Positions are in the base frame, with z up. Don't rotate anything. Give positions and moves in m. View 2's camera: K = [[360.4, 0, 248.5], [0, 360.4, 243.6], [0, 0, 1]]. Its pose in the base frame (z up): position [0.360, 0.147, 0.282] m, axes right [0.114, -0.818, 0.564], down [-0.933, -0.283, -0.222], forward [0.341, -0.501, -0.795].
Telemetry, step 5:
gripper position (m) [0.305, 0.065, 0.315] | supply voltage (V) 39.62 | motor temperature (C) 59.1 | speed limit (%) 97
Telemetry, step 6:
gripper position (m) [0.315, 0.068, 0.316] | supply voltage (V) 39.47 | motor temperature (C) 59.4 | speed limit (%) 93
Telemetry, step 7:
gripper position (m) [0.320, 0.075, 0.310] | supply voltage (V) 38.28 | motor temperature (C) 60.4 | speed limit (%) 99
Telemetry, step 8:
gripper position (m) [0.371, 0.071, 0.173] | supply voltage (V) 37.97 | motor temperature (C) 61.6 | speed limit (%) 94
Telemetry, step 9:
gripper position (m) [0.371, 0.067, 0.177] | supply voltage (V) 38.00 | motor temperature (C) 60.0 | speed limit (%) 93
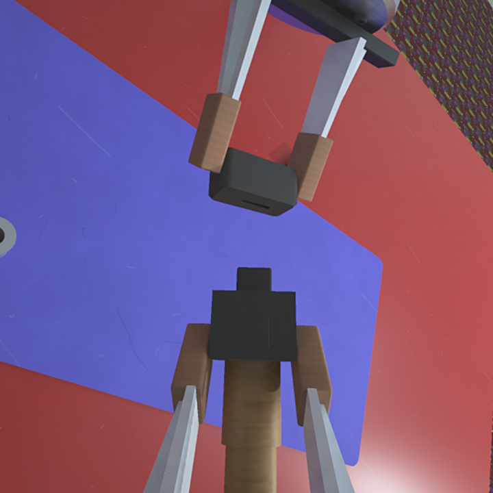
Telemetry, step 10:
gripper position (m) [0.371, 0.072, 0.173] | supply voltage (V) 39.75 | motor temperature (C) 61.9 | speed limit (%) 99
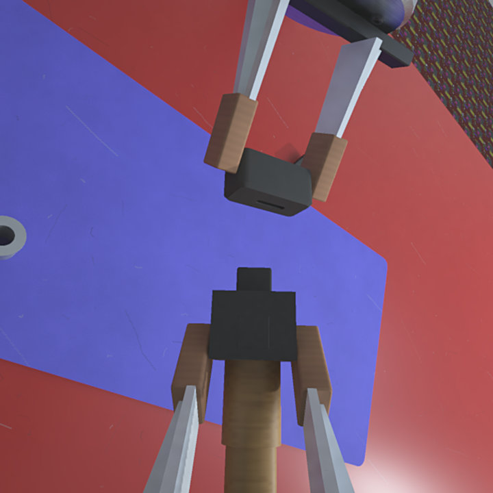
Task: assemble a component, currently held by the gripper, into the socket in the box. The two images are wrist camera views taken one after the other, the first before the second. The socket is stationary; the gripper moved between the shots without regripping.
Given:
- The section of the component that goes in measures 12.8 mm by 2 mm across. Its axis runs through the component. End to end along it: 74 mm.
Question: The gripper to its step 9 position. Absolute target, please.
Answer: [0.371, 0.067, 0.177]
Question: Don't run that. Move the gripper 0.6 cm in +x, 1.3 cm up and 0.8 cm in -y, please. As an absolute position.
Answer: [0.377, 0.064, 0.186]
